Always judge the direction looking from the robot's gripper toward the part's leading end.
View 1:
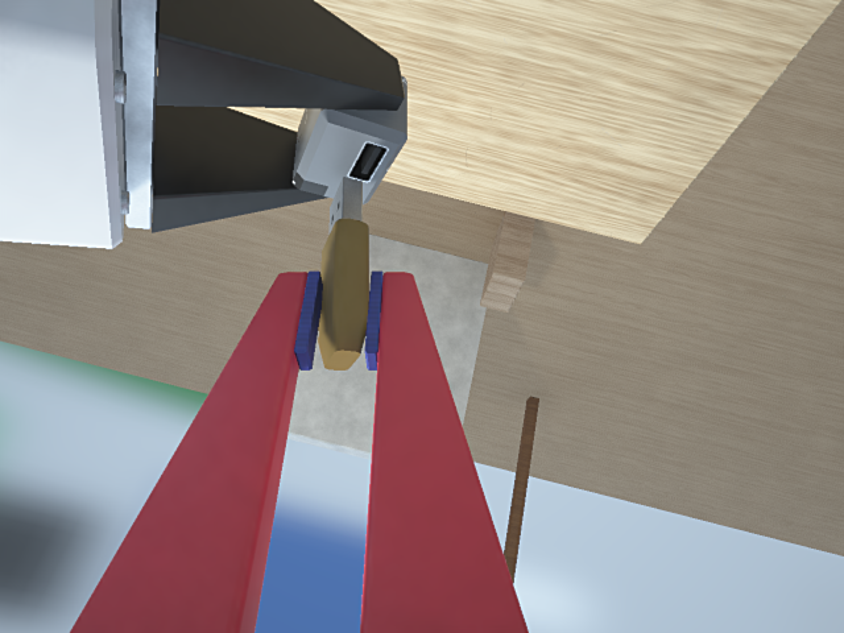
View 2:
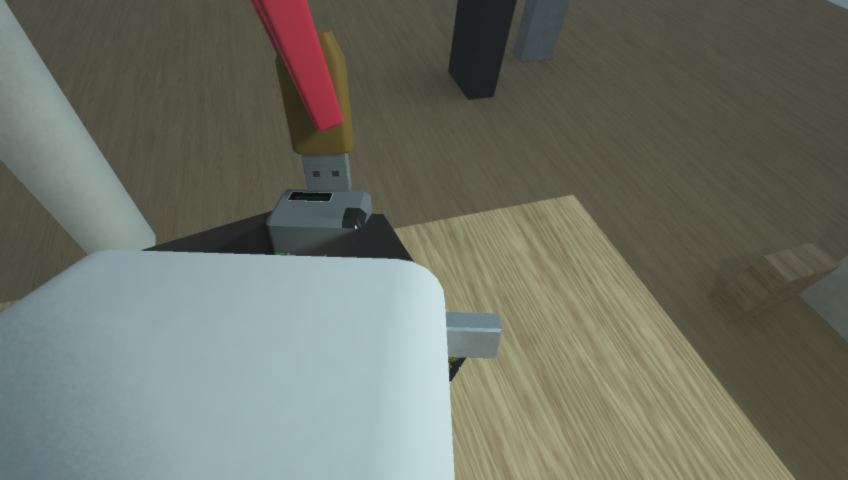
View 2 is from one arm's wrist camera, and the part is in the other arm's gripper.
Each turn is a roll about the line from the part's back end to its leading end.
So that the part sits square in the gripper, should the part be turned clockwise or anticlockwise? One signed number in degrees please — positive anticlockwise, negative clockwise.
23

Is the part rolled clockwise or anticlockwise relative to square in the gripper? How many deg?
23 degrees clockwise
